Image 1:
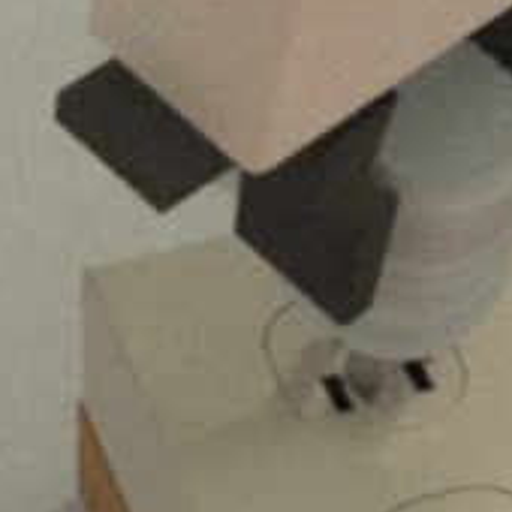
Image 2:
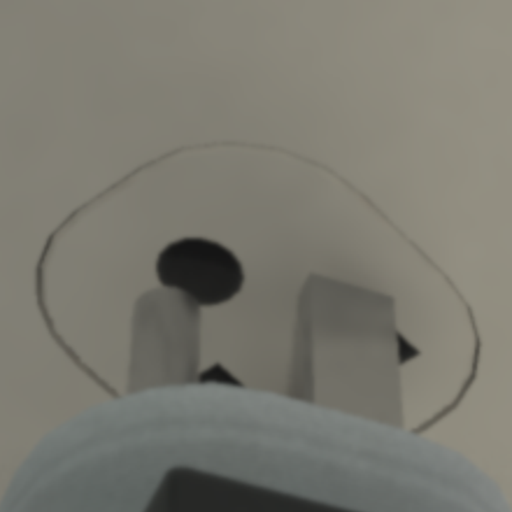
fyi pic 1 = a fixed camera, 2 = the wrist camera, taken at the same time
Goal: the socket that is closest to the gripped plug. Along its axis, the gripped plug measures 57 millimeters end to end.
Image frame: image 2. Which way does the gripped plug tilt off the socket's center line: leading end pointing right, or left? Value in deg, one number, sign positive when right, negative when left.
-9
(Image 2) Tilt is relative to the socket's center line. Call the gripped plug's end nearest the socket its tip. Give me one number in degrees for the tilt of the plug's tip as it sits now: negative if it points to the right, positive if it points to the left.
+9°
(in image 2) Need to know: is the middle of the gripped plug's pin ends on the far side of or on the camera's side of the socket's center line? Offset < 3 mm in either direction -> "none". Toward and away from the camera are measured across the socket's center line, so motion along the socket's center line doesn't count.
none
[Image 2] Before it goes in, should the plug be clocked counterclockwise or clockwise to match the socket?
clockwise
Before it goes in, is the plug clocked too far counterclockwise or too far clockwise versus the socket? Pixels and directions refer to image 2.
counterclockwise
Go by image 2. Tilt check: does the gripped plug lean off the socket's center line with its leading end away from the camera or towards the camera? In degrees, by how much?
towards, 2 deg
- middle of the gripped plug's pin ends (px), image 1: (363, 348)
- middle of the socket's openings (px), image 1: (364, 358)
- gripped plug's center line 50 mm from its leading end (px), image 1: (422, 135)
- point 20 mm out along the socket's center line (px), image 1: (371, 266)
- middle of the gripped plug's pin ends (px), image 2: (245, 328)
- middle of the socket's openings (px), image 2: (255, 323)
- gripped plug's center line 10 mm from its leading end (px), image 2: (244, 436)
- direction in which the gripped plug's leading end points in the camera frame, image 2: [0.00, -0.63, 0.78]
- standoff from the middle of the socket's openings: 1.4 mm
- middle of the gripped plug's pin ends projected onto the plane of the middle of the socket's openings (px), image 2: (247, 315)
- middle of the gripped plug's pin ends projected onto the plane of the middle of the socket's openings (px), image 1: (363, 354)
